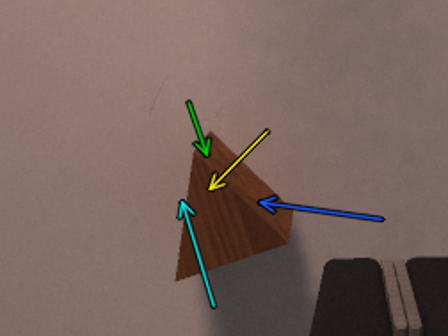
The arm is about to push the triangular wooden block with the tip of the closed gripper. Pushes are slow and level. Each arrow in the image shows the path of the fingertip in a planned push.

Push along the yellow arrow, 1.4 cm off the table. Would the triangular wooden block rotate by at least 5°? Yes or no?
Yes
